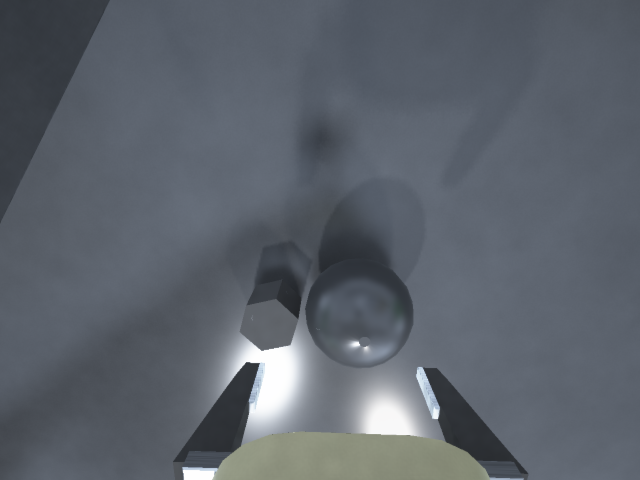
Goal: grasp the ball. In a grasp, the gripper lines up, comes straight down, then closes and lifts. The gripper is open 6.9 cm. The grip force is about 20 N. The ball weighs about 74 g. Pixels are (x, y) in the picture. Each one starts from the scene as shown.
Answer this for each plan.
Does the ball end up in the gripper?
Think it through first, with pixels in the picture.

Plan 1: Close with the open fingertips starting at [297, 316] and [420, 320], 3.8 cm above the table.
Way in: clear.
The fingers overlap it by 2.4 cm from their tips.
Width at the pads: 5.9 cm
Once gripped, the pads press on it about 10° from head-on.
Weight: about 74 g
Center of mass: [358, 311], 0.1 cm horizontally from the middle of where it's gripped
The pads can hold that.
Answer: Yes

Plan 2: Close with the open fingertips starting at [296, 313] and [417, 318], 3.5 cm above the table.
Way in: clear.
The fingers overlap it by 2.6 cm from their tips.
Width at the pads: 6.0 cm
Once gripped, the pads press on it about 10° from head-on.
Weight: about 74 g
Center of mass: [358, 311], 0.1 cm horizontally from the middle of where it's gripped
The pads can hold that.
Answer: Yes
